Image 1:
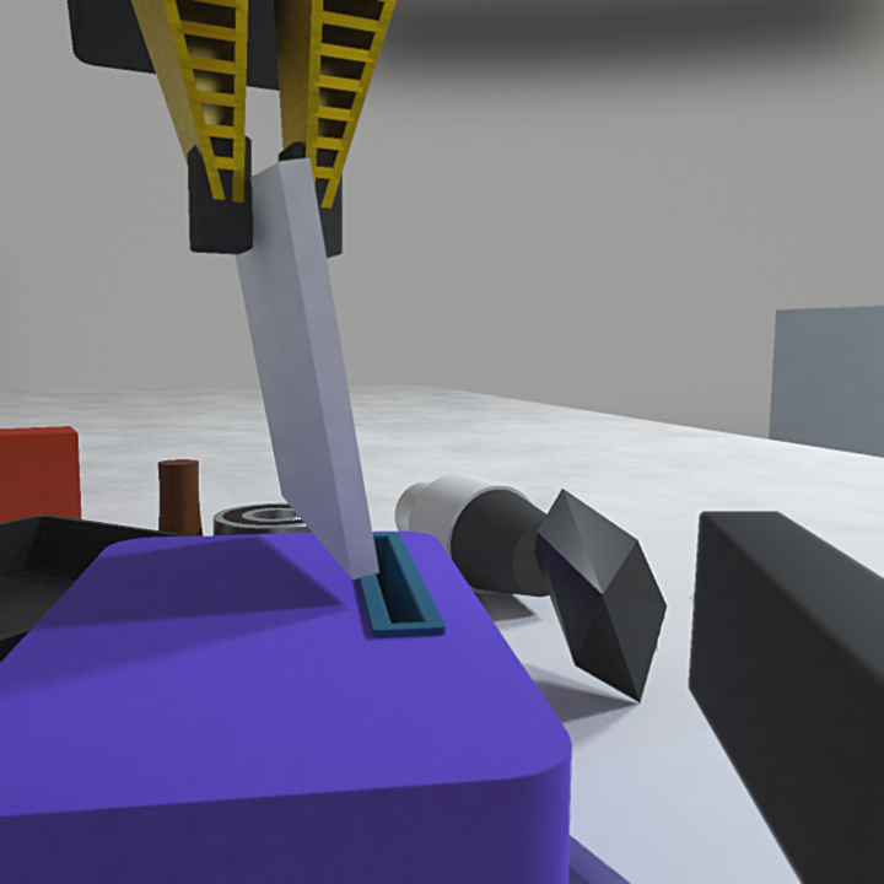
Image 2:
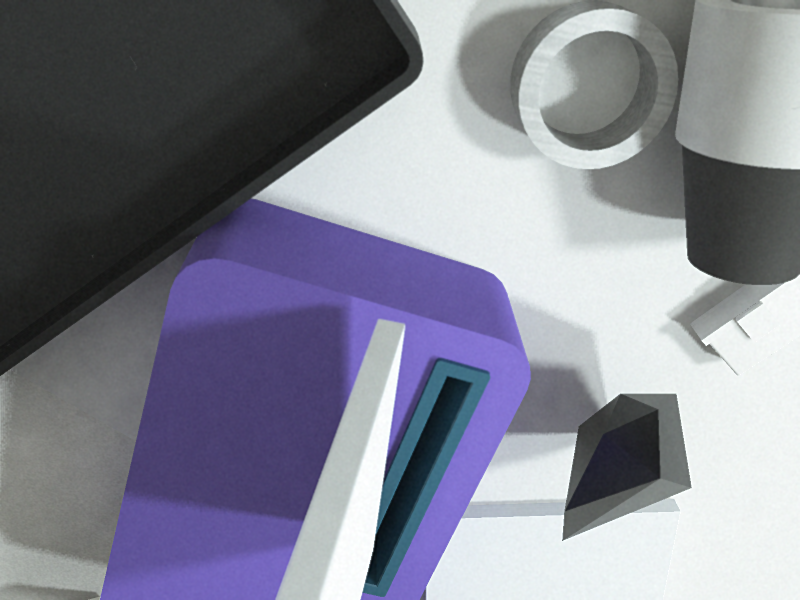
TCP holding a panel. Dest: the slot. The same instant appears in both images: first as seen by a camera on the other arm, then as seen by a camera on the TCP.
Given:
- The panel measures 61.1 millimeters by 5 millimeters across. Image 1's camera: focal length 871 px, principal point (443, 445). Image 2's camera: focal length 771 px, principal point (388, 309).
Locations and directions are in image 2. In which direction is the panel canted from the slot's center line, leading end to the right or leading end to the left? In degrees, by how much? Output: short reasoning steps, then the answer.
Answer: Leading end at (375, 445)
30 mm back along its center line: (341, 562)
If it were straight, that would be at (374, 558)
The difference has a component of 33.8 px to the left
At about 5.89 px/mm, that's 33.8 / 5.89 = 5.7 mm
Its back end leans asin(5.7 / 30) = 11° that way, so its leading end points to the right
Answer: 11° right

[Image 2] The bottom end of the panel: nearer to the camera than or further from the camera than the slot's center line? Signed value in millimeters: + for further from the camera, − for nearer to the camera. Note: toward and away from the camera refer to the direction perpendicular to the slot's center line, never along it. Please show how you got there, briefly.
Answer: Image 2: leading end at (375, 445), slot at (408, 490)
Image 1: leading end at (323, 529), slot at (388, 571)
Let g be the gap along the axis, d the offset away from image 2's camera, and s the offset to the right in image 2
s ≈ -6.8 mm
In image 2 it looks -9.2 mm out along the axis: 0.67 g + 0.74 d + 0.02 s = -9.2
In image 1 it looks 8.8 mm out along the axis: 0.96 g - 0.24 d + 0.11 s = 8.8
Solving: g = 5.6 mm, d = -17.3 mm
Answer: -17.3

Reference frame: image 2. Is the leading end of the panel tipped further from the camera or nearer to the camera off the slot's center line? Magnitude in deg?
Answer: 3° nearer

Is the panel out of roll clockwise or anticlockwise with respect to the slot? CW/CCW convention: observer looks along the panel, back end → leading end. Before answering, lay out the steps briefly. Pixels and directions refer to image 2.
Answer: Across its leading end, its midline runs from (363, 442) to (387, 447)
Matched to the slot, that would run from (364, 441) to (387, 449)
So it's rolled about 12° anticlockwise
Answer: Anticlockwise

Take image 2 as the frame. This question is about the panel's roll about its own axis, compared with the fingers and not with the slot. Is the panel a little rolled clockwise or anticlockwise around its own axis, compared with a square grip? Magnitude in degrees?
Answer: 4° clockwise
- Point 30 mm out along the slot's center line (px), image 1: (389, 418)
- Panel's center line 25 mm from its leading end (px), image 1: (302, 412)
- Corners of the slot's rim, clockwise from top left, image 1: (363, 536), (387, 535), (424, 621), (391, 623)
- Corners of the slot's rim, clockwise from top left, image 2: (447, 376), (471, 383), (376, 586), (355, 581)
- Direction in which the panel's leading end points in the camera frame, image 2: [0.18, -0.52, 0.84]
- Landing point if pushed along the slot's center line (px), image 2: (375, 428)
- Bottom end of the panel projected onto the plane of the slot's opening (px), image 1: (323, 555)

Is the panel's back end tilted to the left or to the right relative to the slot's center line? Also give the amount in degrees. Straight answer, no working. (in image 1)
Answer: 9° left

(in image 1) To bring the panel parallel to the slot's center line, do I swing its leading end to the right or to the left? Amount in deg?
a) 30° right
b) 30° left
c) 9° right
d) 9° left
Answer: d
